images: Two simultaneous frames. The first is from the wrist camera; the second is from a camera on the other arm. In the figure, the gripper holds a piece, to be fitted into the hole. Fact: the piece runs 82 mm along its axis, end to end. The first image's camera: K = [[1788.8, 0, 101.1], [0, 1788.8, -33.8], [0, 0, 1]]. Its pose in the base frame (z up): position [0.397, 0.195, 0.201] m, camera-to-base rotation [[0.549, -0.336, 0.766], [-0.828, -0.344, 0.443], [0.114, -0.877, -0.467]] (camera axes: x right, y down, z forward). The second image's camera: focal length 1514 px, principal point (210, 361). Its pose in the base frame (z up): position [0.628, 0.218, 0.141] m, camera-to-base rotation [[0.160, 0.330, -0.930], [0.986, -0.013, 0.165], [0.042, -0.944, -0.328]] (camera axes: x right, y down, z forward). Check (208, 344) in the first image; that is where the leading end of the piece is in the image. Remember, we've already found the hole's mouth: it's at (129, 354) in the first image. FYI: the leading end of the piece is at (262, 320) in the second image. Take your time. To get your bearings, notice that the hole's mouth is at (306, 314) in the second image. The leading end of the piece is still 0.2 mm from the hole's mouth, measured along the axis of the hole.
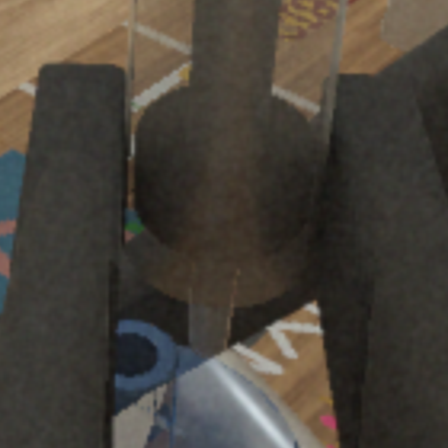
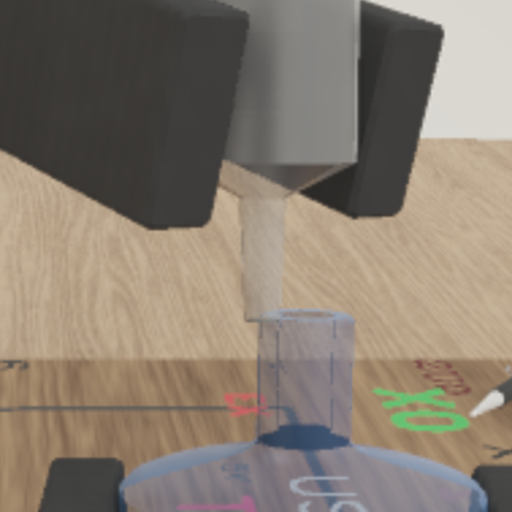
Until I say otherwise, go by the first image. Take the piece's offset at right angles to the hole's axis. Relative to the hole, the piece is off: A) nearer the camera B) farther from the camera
B

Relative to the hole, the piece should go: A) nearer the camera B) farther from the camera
A

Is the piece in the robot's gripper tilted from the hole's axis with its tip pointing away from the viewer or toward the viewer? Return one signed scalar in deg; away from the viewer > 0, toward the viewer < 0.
1

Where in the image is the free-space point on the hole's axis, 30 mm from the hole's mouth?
(142, 81)

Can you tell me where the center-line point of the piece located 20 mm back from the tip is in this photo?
(222, 174)

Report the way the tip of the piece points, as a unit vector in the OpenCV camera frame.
[-0.02, 0.79, 0.61]

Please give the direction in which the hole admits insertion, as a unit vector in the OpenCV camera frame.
[-0.02, 0.81, 0.59]

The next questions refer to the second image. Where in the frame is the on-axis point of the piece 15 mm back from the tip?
(262, 142)

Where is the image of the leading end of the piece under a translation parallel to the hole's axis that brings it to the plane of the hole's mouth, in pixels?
(262, 322)

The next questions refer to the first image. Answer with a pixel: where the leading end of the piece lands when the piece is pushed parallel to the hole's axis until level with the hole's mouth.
(208, 346)
